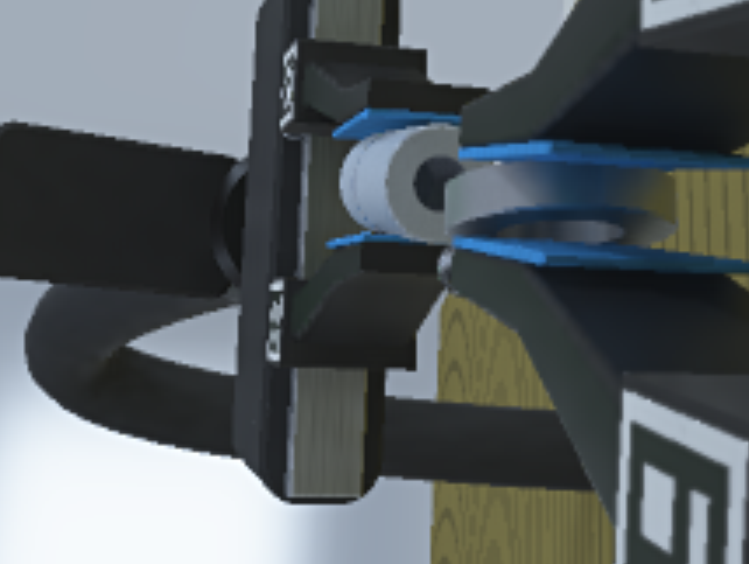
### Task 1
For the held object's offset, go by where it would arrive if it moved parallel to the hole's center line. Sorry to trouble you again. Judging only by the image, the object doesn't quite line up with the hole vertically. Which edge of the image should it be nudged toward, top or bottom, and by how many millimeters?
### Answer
Top, 11.3 mm
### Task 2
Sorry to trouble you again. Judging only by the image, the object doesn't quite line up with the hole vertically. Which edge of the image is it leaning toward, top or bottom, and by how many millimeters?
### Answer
Bottom, 11.3 mm
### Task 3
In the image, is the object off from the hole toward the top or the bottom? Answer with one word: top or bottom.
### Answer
bottom
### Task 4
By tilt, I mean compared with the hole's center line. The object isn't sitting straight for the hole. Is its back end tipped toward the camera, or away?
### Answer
Toward
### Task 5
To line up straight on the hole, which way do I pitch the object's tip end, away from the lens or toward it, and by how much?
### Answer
Toward the lens, 3°
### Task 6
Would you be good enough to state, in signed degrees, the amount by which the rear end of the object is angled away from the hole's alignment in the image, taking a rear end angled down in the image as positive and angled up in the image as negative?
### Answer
-14°
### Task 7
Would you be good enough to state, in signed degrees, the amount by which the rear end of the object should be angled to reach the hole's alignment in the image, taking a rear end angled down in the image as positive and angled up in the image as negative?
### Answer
+14°
